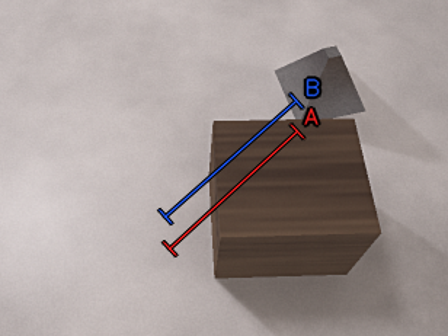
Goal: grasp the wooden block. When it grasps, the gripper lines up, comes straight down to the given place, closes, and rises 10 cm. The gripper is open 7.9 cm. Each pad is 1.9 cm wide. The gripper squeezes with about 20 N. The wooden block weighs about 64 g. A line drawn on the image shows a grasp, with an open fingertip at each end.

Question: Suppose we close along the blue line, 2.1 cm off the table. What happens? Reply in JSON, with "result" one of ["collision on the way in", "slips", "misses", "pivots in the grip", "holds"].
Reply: {"result": "slips"}
